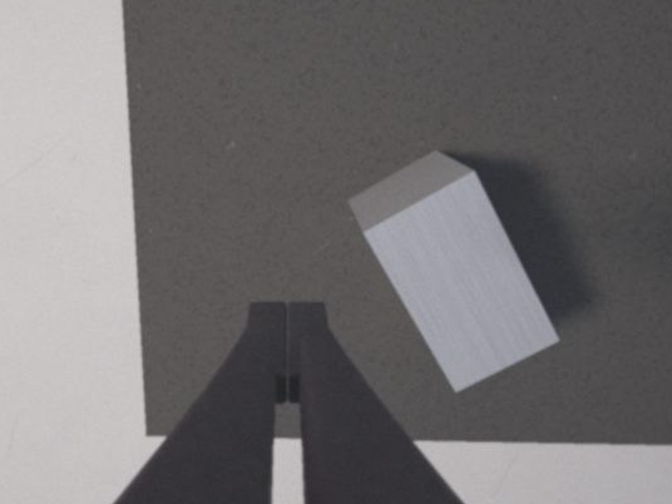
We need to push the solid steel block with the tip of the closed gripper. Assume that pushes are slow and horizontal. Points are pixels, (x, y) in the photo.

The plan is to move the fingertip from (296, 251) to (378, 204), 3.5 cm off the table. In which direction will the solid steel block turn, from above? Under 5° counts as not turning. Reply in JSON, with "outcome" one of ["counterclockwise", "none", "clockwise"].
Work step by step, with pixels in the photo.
In the photo, it goes mostly right.
The center of mass is at (445, 264).
The push's line passes above the center of mass.
Pushing right, above the center of mass, turns it clockwise.
Answer: {"outcome": "clockwise"}
